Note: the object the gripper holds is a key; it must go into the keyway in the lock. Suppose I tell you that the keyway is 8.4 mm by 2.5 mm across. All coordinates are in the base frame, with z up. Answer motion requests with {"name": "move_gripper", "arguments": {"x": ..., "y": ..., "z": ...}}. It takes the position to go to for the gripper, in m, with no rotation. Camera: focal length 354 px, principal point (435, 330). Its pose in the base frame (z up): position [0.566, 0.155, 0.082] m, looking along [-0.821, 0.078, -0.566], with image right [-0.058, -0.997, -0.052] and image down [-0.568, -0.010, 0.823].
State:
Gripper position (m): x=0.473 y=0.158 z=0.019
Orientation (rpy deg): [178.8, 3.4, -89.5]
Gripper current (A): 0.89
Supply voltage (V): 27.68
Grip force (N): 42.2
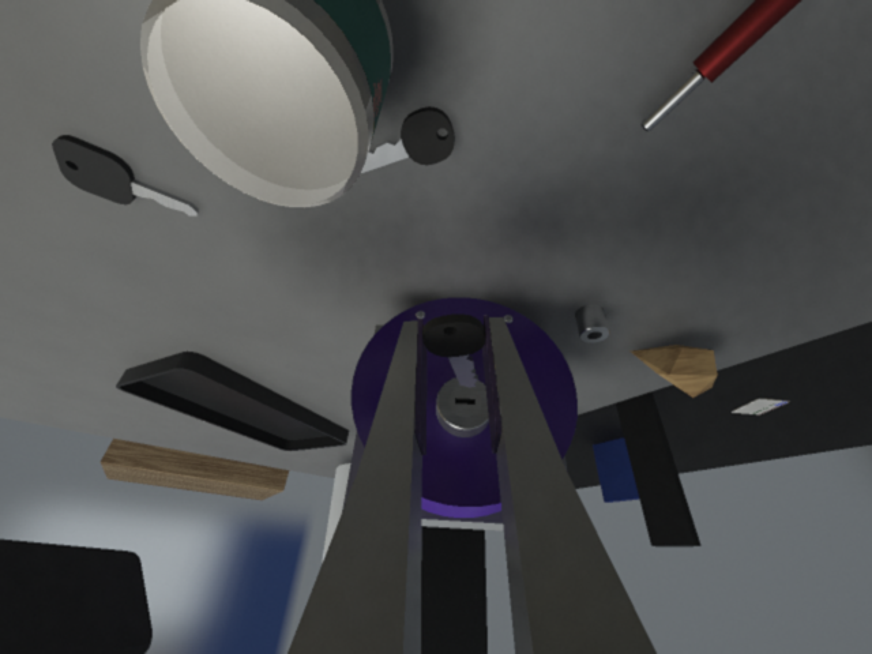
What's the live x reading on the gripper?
0.473 m

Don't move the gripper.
{"name": "move_gripper", "arguments": {"x": 0.473, "y": 0.158, "z": 0.019}}

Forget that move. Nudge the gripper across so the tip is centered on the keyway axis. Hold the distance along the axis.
{"name": "move_gripper", "arguments": {"x": 0.473, "y": 0.159, "z": 0.017}}
